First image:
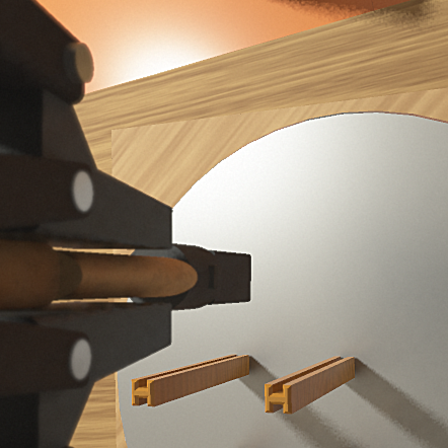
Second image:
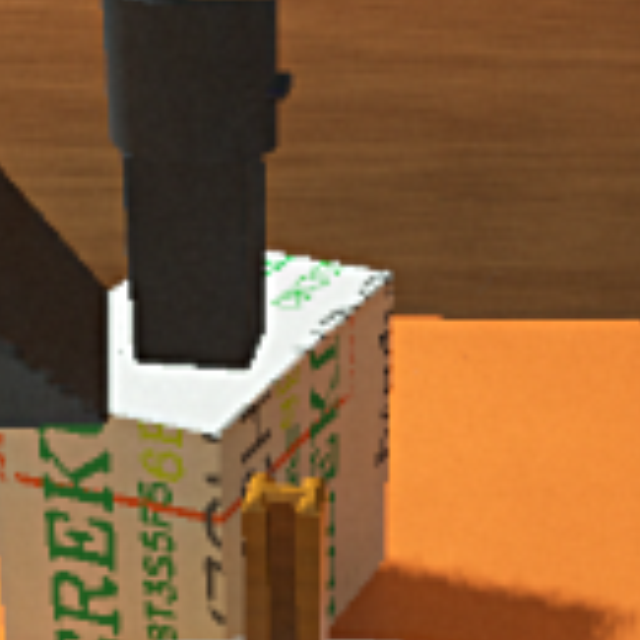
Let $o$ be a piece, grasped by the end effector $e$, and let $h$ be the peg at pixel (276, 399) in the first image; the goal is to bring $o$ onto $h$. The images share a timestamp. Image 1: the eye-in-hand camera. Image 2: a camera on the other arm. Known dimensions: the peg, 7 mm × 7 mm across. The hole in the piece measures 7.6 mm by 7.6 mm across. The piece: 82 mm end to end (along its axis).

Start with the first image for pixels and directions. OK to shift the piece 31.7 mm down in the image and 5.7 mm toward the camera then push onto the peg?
No. Turn the piece 2.0° counterclockwise, as seen from its back end. Then make that move, and push it straight on.
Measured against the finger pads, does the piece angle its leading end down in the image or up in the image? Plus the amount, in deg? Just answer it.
Down, 0.2°
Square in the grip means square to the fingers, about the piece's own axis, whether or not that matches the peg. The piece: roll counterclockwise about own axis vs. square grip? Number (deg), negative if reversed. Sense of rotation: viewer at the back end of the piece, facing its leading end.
0.0
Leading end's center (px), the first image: (229, 277)
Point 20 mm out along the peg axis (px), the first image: (243, 415)
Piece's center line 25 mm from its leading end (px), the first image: (179, 277)
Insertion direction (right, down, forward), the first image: [0.35, 0.01, 0.94]
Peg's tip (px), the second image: (285, 488)
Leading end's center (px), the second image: (200, 346)
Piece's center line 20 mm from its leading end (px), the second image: (194, 143)
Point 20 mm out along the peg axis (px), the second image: (283, 268)
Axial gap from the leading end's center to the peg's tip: 0.6 mm
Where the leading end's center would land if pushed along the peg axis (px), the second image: (201, 352)
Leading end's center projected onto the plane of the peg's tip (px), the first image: (230, 277)
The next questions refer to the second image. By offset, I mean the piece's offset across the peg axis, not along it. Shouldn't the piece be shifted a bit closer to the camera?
Yes
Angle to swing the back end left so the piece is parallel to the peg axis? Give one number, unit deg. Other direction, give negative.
0.0
